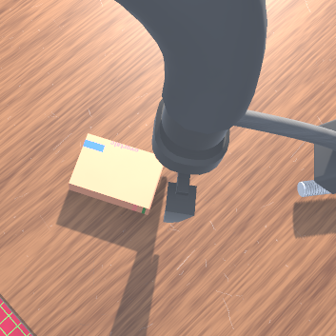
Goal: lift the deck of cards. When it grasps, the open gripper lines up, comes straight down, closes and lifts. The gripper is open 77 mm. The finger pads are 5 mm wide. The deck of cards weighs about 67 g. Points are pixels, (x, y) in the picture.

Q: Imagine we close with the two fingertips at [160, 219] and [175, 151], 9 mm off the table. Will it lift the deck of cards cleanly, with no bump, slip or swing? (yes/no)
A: no
